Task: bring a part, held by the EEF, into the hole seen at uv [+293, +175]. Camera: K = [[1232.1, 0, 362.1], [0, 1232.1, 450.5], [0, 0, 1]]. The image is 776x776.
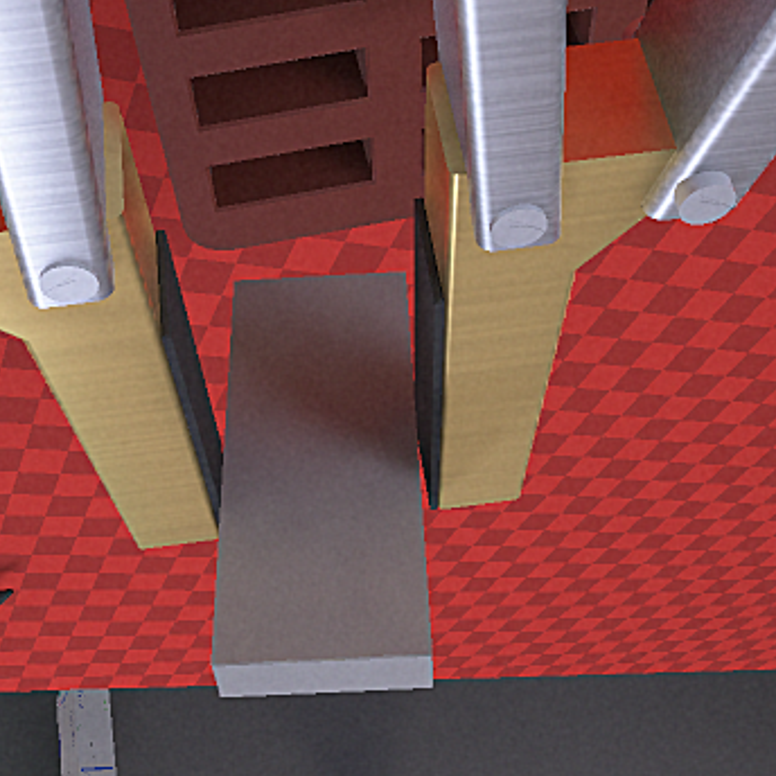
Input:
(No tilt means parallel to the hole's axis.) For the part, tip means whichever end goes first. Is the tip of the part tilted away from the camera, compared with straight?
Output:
Yes
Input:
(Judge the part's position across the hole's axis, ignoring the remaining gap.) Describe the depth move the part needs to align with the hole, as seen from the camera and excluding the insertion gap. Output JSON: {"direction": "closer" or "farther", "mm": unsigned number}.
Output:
{"direction": "farther", "mm": 7.8}
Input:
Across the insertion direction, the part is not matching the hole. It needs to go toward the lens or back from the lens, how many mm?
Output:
Back from the lens, 7.8 mm.
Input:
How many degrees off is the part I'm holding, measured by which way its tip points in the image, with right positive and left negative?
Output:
8.6°
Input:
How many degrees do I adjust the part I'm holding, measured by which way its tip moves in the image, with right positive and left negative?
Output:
-8.6°
